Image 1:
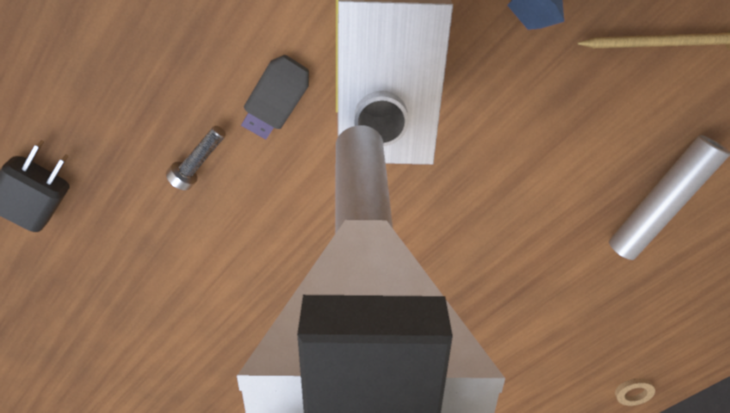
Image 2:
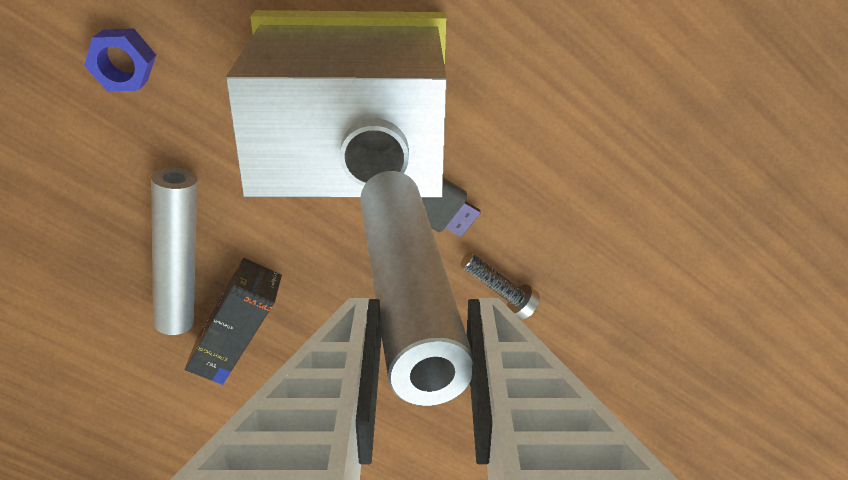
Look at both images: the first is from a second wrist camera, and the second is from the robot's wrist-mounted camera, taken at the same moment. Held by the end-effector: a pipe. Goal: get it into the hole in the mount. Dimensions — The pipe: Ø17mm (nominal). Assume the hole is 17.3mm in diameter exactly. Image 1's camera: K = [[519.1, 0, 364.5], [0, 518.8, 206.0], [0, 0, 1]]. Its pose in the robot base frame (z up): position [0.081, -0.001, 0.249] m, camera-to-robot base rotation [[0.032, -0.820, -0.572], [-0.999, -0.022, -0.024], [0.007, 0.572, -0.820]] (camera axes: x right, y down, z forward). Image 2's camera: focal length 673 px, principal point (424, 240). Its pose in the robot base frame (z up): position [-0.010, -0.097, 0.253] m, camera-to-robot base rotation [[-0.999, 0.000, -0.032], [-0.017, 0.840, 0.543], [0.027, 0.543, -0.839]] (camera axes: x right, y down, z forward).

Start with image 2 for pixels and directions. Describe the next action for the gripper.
Swing the pipe's rear end 7° to the left and 3° away from the viewer, pivoting on its tip. Shift the pipe 5.1 mm to the left and 7.6 mm toward the viewer. Then slide it straight in.

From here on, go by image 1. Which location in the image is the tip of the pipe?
(359, 145)

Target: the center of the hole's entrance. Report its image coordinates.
(381, 122)

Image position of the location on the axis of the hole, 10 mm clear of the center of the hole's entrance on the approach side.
(382, 134)

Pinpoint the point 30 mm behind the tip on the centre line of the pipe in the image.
(362, 201)

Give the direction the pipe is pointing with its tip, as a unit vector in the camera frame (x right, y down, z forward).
[-0.04, -0.67, 0.74]

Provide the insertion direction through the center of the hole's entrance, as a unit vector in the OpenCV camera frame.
[-0.01, -0.57, 0.82]

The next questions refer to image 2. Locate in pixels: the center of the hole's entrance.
(374, 157)

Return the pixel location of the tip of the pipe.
(390, 198)

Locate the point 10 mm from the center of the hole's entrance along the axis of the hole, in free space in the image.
(373, 173)

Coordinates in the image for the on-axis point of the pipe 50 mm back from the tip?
(414, 300)

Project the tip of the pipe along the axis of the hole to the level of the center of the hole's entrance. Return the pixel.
(390, 182)

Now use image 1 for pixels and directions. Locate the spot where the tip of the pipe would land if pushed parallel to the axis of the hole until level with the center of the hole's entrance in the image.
(359, 133)
